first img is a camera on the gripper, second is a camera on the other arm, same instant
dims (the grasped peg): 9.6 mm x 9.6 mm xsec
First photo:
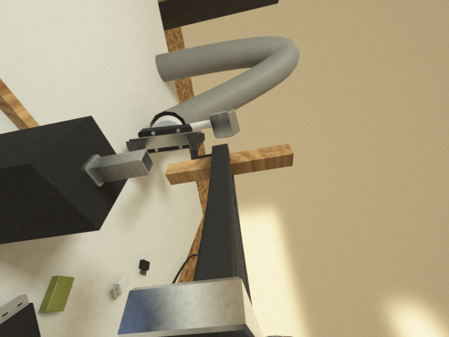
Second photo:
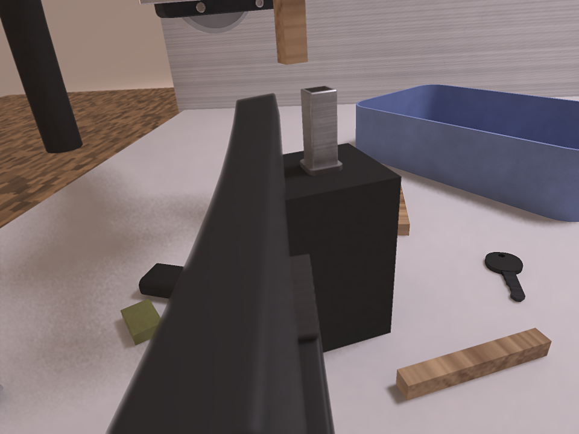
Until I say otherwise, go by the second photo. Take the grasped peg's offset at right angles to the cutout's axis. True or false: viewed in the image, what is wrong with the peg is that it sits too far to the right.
False
